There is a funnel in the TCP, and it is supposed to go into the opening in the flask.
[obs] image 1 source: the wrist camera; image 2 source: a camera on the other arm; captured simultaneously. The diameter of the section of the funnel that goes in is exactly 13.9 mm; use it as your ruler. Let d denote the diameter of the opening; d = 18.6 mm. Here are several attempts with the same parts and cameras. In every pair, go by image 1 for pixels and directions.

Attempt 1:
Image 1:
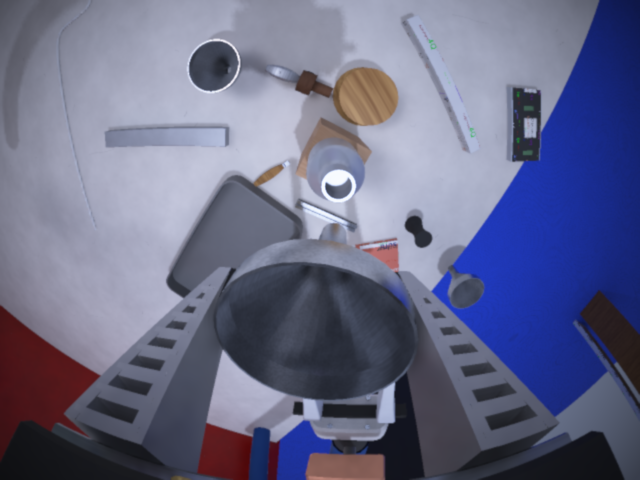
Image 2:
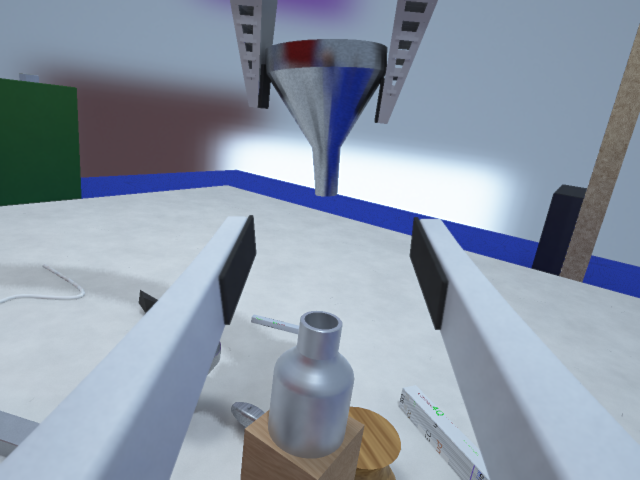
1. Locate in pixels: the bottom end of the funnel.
(334, 233)
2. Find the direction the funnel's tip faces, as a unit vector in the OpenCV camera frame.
[0.13, -0.48, 0.87]
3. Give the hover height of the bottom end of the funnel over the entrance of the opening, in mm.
69.1 mm

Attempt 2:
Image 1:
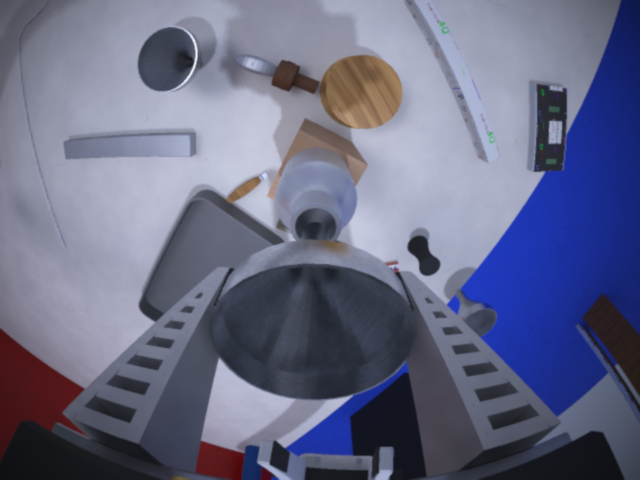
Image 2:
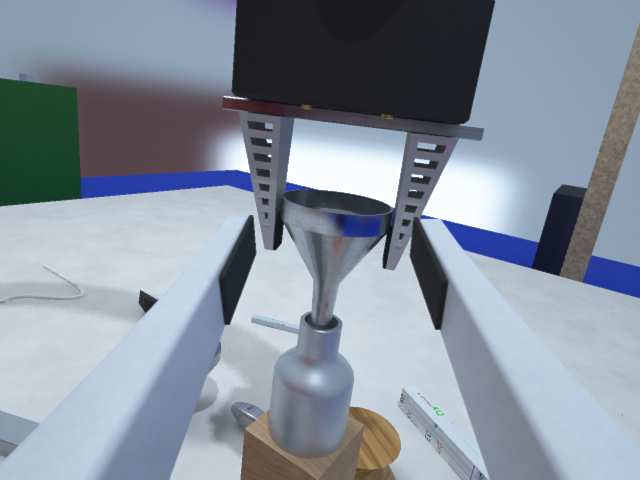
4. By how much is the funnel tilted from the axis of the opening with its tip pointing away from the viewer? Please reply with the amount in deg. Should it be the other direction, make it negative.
0
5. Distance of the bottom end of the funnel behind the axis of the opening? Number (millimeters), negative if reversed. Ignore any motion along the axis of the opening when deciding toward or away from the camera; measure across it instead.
2.2
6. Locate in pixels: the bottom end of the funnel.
(315, 233)
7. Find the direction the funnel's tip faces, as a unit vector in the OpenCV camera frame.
[0.00, -0.48, 0.88]
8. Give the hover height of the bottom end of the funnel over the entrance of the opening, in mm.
1.5 mm

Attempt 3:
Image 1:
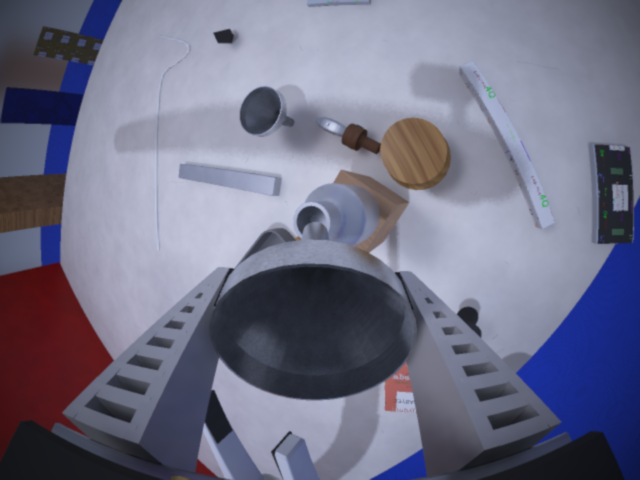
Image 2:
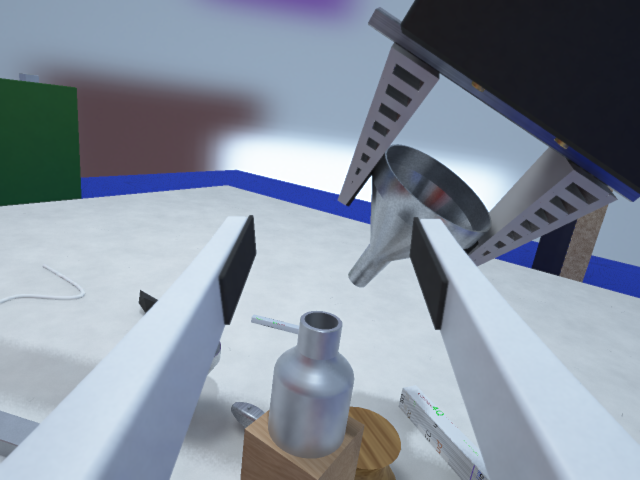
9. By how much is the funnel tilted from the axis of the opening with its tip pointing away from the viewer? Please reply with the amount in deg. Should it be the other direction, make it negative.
18
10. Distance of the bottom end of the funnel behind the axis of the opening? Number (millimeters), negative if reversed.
-14.4
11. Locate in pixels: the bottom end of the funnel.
(315, 233)
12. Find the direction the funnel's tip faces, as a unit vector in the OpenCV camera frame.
[0.00, -0.48, 0.88]
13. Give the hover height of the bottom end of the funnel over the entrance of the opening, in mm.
27.5 mm

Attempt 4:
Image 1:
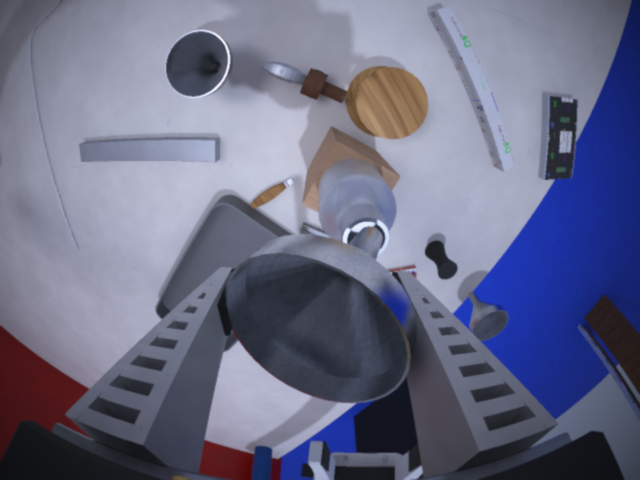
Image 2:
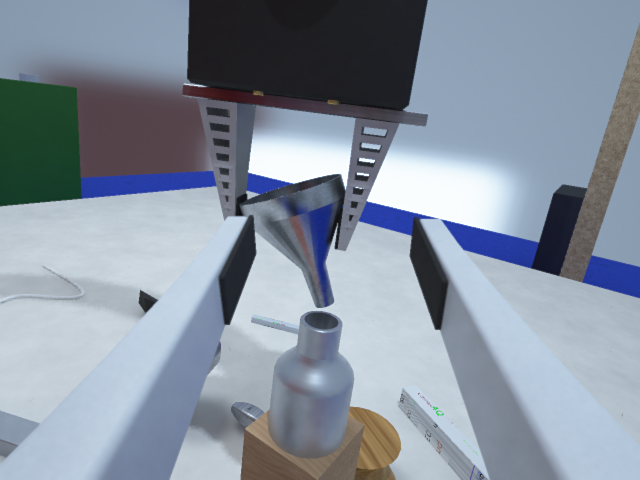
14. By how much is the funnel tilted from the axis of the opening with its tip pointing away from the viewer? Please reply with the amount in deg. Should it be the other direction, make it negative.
9
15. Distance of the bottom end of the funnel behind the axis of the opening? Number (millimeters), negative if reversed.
-4.9
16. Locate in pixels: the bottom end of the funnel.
(370, 237)
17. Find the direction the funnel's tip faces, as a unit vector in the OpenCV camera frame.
[0.39, -0.43, 0.81]
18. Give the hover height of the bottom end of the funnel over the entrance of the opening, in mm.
7.9 mm
